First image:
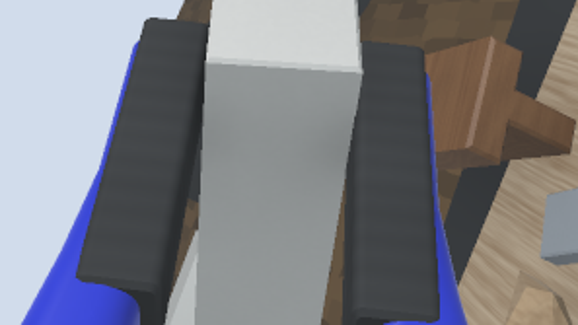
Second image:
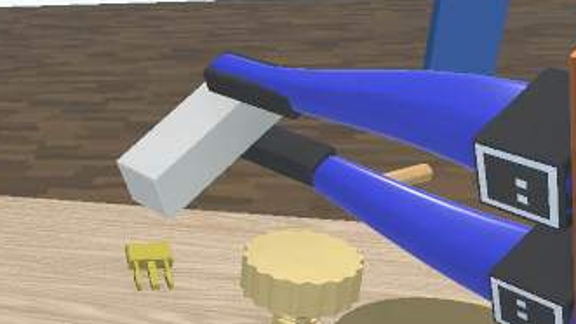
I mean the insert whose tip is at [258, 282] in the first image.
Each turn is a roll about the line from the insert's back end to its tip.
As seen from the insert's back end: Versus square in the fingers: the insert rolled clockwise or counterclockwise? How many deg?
Counterclockwise, 3°
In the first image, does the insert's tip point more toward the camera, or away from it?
Away
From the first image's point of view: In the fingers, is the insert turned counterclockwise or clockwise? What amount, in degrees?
Counterclockwise, 3°
